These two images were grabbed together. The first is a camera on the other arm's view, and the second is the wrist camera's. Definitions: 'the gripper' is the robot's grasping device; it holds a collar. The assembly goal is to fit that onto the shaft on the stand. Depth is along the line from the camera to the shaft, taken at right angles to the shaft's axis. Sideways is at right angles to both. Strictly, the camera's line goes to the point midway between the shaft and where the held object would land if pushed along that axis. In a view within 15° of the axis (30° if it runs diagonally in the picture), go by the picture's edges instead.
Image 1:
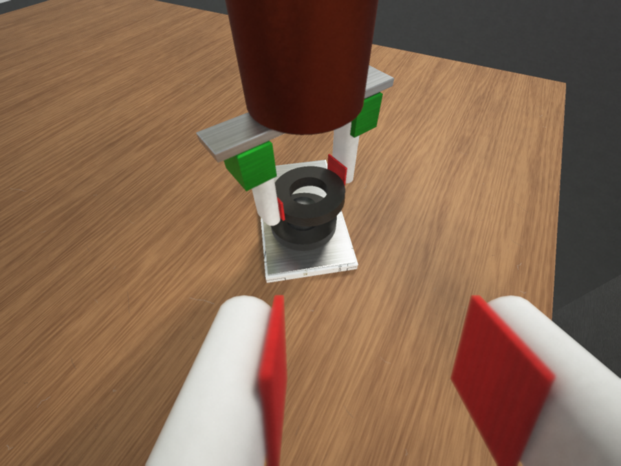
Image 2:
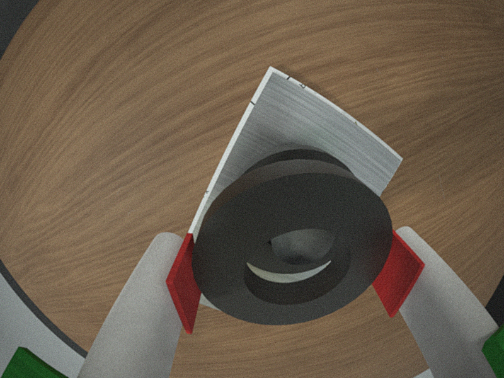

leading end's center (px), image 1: (308, 199)
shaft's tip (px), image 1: (302, 206)
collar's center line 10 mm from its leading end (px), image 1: (308, 190)
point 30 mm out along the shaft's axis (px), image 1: (301, 179)
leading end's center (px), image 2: (293, 250)
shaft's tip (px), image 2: (304, 241)
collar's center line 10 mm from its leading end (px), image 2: (299, 273)
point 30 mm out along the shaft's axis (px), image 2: (327, 311)
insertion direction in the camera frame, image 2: [0.00, -0.37, 0.93]
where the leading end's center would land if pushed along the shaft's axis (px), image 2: (289, 237)
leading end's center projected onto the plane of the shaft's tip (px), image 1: (309, 204)
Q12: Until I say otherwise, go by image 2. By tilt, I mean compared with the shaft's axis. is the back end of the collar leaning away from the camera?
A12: yes
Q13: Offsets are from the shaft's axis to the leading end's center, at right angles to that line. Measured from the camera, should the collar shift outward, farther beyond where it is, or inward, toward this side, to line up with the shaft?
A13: Outward
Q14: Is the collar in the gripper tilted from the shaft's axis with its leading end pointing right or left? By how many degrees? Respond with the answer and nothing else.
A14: left, 1°
